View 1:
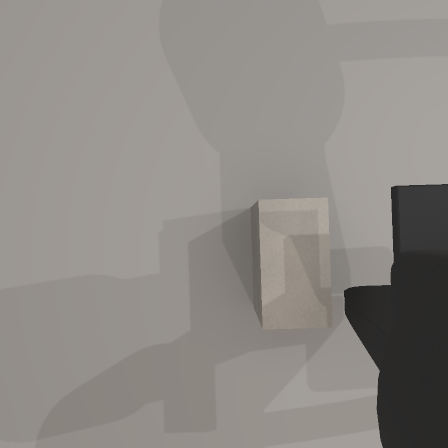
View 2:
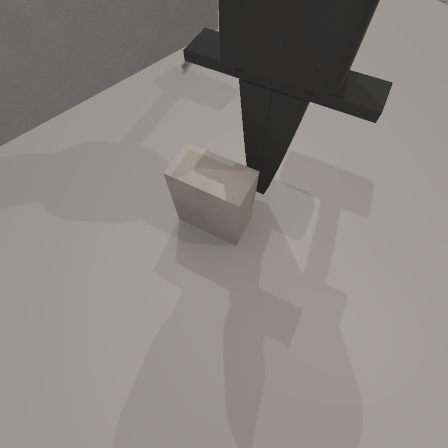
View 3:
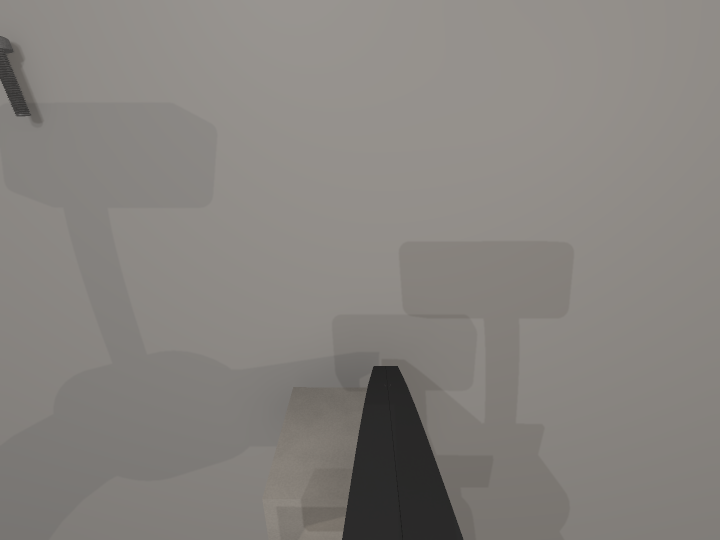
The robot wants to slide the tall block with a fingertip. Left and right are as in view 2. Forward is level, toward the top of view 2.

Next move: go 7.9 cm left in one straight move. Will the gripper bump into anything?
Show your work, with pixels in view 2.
Path of the gripper's tip: (259, 188) to (161, 188)
Height above the table: 1.4 cm to 1.4 cm
After 2.8 cm, a finger hits the tall block at (235, 161).
Answer: Yes
